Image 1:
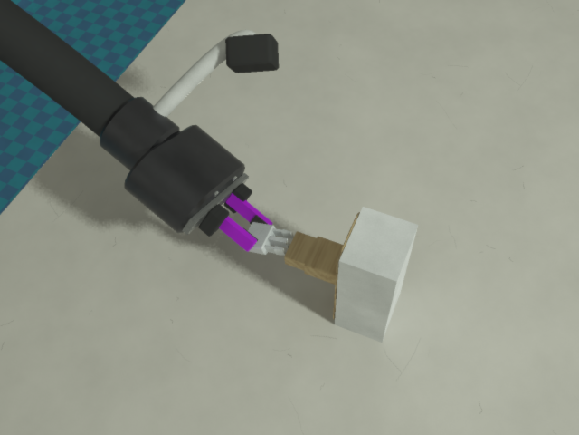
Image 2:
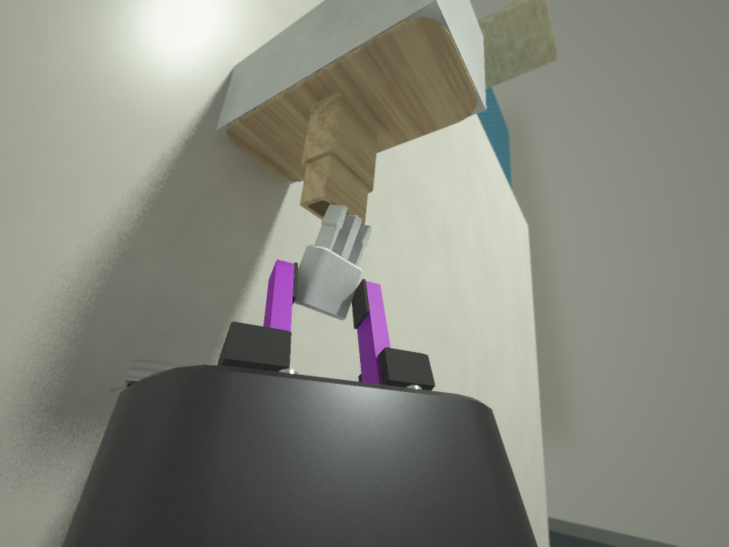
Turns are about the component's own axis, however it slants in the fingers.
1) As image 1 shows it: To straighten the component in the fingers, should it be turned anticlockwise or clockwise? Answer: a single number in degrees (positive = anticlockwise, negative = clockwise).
-30
